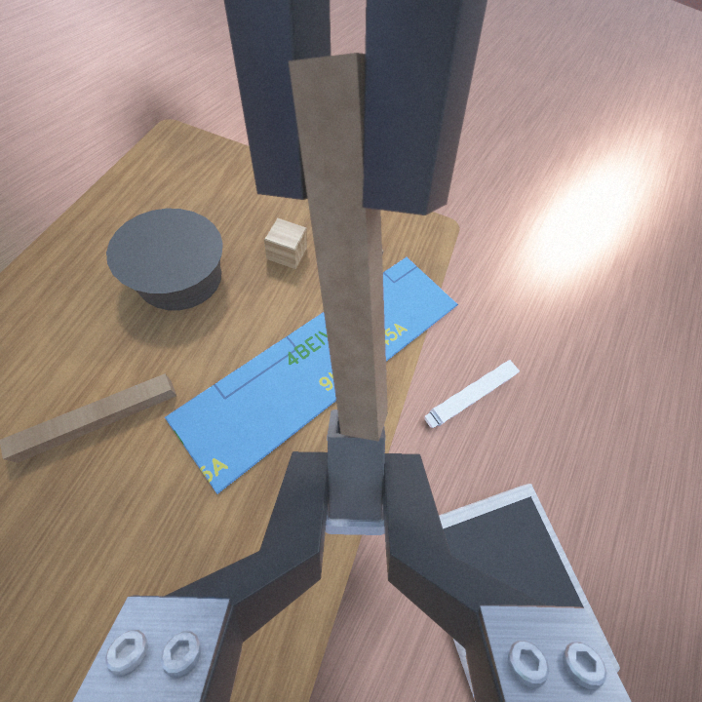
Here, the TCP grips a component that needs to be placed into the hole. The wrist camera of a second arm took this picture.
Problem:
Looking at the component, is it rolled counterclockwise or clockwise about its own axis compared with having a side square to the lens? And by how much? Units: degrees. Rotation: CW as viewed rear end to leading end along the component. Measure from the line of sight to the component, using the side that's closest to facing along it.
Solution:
Clockwise, 19.4°
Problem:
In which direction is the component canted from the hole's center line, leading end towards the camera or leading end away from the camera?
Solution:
Away
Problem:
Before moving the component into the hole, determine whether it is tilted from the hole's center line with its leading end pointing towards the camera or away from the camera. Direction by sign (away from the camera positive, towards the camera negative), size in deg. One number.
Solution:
16.8
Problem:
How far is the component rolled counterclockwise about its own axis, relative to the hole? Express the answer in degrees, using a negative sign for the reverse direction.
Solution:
-16.9
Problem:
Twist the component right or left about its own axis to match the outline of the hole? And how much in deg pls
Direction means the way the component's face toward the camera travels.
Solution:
Right, 16.9°
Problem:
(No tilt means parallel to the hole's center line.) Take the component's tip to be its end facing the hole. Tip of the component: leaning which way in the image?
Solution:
Right
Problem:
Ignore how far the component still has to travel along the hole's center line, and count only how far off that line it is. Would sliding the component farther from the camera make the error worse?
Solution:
No
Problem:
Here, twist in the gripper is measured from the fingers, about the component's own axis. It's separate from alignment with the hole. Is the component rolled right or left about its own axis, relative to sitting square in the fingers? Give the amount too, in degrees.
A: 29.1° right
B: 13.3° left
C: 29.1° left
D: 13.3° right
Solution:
D
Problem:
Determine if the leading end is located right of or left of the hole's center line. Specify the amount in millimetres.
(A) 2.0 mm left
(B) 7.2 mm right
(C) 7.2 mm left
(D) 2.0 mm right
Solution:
D
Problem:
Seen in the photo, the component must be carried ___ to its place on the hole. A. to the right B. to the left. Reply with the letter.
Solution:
B
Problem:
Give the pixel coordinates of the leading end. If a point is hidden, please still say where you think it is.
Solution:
(364, 423)
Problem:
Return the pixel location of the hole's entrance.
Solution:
(356, 422)
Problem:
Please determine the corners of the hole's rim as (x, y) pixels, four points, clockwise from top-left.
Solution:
(338, 413), (375, 414), (376, 433), (336, 432)
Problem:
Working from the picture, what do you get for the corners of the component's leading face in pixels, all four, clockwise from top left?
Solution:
(352, 407), (387, 413), (378, 441), (340, 434)
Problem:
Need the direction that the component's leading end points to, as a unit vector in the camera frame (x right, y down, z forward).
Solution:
[0.08, 0.81, 0.57]
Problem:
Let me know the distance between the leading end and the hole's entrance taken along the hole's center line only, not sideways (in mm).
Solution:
2.7 mm
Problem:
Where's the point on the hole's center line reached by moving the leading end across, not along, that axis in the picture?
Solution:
(356, 413)
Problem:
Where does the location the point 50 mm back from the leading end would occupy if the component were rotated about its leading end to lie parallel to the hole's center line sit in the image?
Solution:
(370, 194)
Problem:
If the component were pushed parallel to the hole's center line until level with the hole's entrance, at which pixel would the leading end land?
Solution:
(364, 433)
